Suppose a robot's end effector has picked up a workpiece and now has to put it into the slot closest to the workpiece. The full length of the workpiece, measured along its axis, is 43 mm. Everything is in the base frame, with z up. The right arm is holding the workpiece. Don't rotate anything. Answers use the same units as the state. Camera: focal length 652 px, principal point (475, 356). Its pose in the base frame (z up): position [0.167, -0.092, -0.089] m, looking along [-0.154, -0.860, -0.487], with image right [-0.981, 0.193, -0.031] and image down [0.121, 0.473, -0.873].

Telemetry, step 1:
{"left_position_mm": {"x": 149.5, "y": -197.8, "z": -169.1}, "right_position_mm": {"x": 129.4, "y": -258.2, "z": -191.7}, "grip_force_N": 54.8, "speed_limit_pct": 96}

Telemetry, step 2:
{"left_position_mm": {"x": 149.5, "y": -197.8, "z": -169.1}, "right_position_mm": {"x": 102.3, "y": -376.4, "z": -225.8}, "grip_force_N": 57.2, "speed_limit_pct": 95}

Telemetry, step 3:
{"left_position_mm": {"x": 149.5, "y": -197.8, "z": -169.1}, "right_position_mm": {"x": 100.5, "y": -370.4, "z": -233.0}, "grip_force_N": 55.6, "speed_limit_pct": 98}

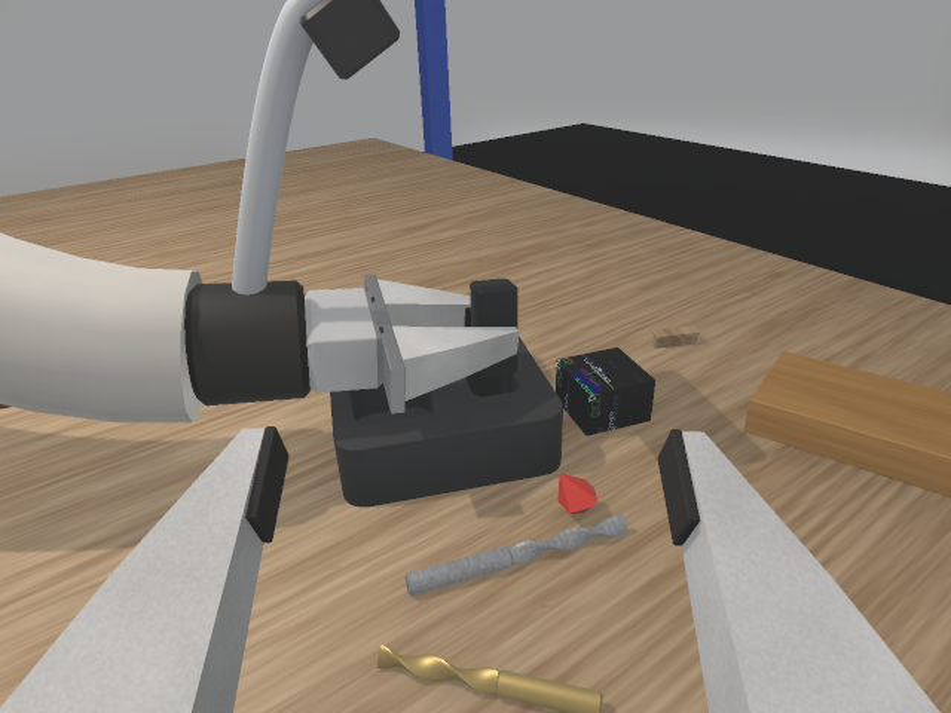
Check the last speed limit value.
98%

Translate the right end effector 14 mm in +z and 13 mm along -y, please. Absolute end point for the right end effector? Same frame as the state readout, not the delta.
{"x": 100.5, "y": -383.4, "z": -219.0}

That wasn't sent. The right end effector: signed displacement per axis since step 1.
{"x": -28.9, "y": -112.2, "z": -41.3}
